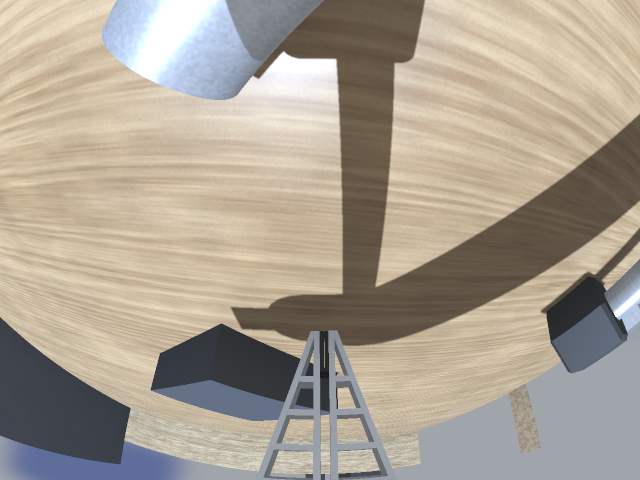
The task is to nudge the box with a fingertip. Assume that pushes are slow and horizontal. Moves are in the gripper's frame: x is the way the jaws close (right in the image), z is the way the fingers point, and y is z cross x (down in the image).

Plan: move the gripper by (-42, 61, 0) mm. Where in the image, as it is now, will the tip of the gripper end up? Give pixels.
(262, 372)

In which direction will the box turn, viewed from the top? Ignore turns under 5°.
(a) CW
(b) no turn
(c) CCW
b

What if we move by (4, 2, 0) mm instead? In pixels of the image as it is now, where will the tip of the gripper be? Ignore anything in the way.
(331, 337)

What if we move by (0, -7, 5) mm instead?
(323, 318)
